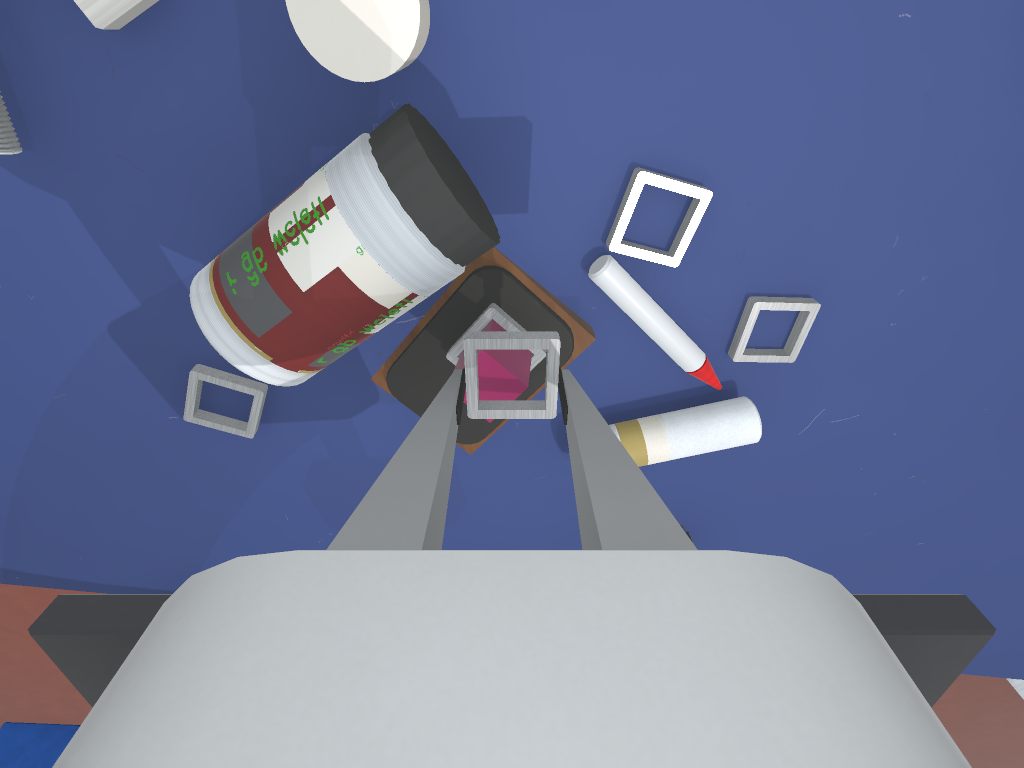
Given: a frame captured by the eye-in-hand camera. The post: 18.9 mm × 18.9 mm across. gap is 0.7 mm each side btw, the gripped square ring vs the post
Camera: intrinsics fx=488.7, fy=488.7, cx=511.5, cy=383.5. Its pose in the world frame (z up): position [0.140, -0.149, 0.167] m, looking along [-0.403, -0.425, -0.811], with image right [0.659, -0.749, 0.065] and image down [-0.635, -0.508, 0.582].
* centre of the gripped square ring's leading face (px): (512, 371)
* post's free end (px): (486, 387)
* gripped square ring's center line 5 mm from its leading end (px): (512, 380)
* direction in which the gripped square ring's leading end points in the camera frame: [0.00, -0.52, 0.86]
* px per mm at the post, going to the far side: 2.7
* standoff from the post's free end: 6.7 mm
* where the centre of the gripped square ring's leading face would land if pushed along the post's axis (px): (513, 362)
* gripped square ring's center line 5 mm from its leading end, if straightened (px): (510, 379)

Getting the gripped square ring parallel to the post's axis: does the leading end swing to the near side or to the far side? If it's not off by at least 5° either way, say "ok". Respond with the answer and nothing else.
ok

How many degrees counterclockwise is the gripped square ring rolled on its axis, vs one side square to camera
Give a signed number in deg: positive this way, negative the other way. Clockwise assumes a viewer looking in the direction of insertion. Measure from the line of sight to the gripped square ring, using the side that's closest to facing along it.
0

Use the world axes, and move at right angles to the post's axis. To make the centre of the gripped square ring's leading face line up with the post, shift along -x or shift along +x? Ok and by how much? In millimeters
12.9 mm -x

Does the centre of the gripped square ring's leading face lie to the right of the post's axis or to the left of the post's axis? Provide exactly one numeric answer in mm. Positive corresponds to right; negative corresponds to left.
6.5

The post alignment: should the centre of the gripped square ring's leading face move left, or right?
left

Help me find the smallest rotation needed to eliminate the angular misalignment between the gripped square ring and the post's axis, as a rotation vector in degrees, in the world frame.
[-6, -1, 0]

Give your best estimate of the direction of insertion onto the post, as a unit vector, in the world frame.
[0.00, -0.20, -0.98]

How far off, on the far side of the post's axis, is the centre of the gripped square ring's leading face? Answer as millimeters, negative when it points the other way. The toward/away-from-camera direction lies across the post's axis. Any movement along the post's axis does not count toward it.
-11.2

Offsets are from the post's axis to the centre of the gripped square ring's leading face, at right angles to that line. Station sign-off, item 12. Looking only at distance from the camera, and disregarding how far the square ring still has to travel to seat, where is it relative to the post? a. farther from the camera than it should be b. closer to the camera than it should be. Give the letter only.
b

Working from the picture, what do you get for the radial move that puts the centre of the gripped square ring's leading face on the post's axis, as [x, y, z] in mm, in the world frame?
[-12.9, 0.2, 0.0]
